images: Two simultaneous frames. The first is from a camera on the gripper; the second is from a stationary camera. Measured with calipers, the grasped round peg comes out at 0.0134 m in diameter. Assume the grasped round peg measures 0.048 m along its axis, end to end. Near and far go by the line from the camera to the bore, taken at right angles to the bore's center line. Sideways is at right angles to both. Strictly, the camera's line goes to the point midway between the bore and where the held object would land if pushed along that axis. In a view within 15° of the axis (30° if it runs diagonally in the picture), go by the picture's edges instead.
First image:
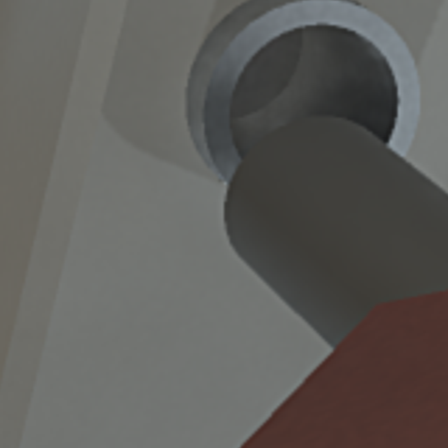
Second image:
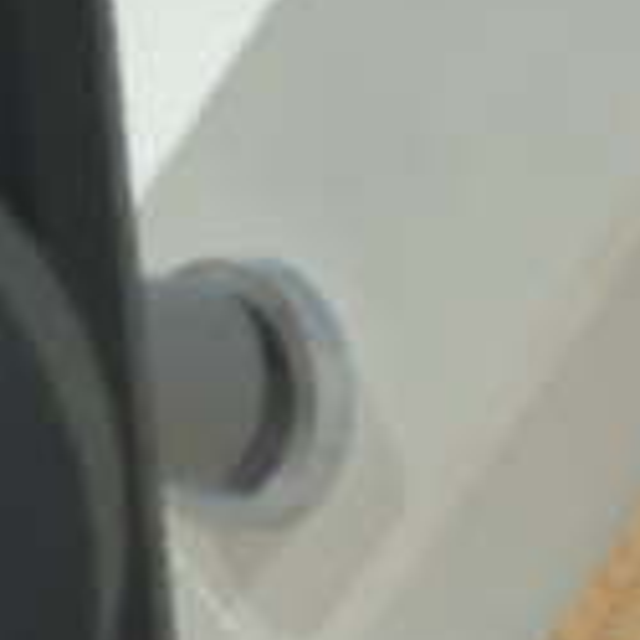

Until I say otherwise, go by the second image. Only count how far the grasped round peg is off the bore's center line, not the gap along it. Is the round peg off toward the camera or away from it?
toward
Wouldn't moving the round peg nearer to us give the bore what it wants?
No
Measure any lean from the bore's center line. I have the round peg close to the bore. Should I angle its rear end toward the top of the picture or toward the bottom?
Bottom
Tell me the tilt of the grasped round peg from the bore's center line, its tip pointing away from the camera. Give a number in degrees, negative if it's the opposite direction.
0.2
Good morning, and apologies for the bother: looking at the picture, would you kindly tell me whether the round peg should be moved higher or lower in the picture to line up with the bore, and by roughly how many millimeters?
Lower, by 0.9 mm
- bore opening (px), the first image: (316, 111)
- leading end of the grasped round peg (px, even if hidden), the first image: (304, 193)
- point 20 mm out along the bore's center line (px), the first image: (443, 204)
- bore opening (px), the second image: (219, 395)
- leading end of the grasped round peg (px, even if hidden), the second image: (203, 382)
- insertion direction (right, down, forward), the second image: [0.63, -0.07, 0.77]
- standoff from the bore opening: 6.8 mm
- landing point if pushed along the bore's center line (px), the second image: (278, 376)
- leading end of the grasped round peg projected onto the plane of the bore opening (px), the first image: (265, 162)
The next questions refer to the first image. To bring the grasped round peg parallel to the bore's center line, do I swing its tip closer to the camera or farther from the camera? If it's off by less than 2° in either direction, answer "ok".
farther
